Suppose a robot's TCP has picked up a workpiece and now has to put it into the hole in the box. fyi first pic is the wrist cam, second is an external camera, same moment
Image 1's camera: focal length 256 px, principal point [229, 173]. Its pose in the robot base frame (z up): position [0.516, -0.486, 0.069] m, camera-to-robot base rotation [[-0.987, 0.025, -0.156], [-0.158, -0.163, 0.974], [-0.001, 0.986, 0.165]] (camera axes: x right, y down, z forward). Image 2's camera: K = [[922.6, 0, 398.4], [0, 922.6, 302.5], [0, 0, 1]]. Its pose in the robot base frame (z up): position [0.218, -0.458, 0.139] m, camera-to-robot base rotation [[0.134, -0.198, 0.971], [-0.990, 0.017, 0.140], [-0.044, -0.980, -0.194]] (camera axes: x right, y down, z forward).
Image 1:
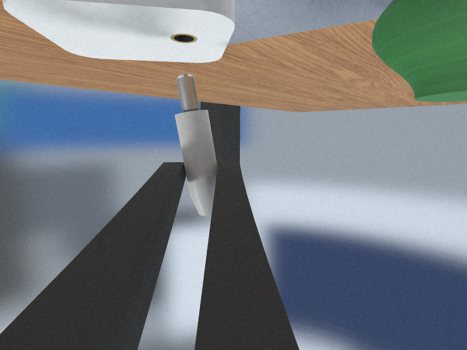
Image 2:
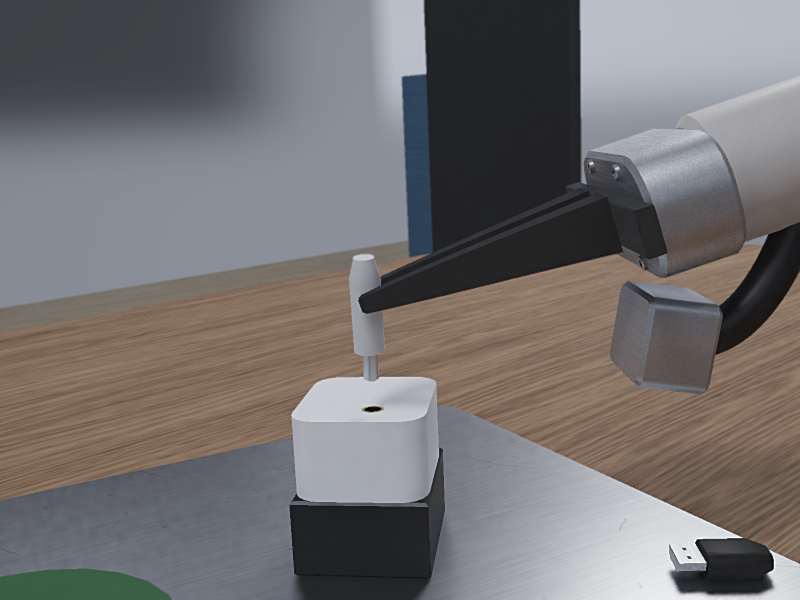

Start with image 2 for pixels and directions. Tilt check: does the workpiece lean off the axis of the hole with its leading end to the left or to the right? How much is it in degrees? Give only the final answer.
1° right

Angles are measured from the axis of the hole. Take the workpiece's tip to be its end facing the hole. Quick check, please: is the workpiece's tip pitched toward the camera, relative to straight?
No

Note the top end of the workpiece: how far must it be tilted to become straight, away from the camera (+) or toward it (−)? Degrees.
9°
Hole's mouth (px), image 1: [183, 38]
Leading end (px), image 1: [184, 75]
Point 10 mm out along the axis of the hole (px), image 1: [184, 73]
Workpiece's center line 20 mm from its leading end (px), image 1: [196, 141]
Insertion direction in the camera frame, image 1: [0.00, -0.99, -0.16]
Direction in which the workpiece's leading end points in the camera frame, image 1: [-0.16, -0.97, -0.17]
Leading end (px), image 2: [371, 379]
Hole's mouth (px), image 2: [372, 409]
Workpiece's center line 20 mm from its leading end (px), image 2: [367, 325]
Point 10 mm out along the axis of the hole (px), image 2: [371, 381]
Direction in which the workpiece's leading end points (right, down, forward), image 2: [0.05, 0.94, 0.35]
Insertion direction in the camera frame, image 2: [0.04, 0.98, 0.19]
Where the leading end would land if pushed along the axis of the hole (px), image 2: [373, 409]
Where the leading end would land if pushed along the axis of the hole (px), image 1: [183, 38]
